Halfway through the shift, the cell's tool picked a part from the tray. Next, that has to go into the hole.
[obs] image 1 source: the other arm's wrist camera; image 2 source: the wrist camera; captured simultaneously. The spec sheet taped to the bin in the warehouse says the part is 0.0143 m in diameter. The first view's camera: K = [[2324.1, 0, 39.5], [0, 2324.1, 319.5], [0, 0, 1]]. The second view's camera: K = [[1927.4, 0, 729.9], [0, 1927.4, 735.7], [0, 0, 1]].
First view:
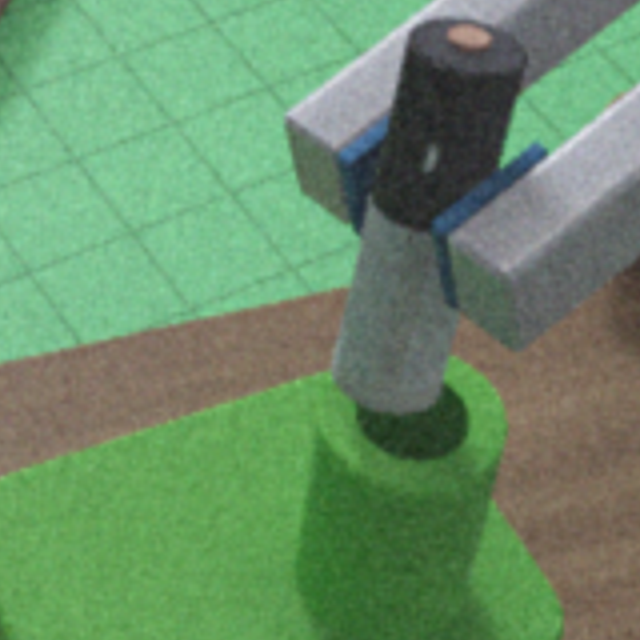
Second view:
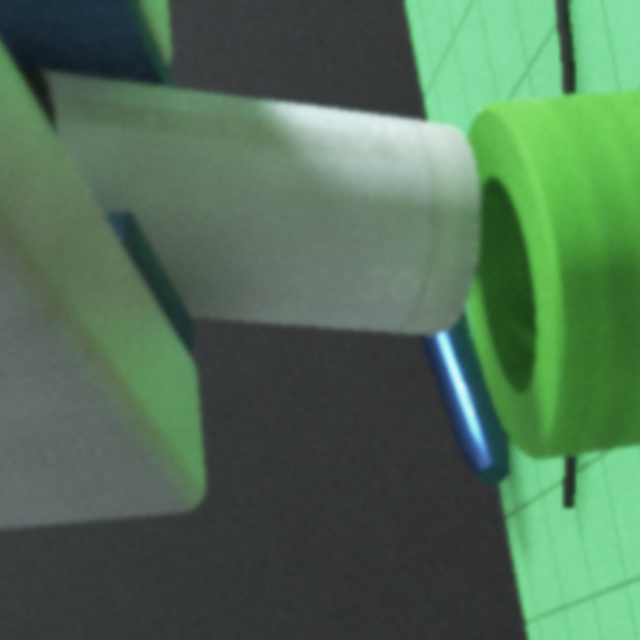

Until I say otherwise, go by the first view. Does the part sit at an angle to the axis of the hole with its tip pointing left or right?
Left

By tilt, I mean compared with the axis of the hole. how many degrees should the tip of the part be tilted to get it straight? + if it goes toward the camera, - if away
-14°

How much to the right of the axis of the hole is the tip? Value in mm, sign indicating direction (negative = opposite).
-4.4

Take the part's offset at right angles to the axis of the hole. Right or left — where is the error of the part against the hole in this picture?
Left

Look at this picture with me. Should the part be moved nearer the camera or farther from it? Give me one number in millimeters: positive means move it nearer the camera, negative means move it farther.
+2.2 mm
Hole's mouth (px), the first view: [413, 415]
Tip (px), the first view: [384, 381]
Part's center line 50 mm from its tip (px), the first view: [468, 44]
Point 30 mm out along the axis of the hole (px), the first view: [446, 259]
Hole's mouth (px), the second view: [506, 286]
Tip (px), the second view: [446, 232]
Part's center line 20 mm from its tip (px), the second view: [157, 201]
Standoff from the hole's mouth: 3.0 mm
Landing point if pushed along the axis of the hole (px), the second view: [488, 227]
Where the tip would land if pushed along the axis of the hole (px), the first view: [382, 395]

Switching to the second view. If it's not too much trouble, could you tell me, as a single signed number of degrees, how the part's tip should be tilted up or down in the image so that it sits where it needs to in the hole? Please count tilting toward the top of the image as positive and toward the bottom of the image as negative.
+11°

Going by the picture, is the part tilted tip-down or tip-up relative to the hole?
tip-down

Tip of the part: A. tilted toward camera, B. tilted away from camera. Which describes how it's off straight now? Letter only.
B

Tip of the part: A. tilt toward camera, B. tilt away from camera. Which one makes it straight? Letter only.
A
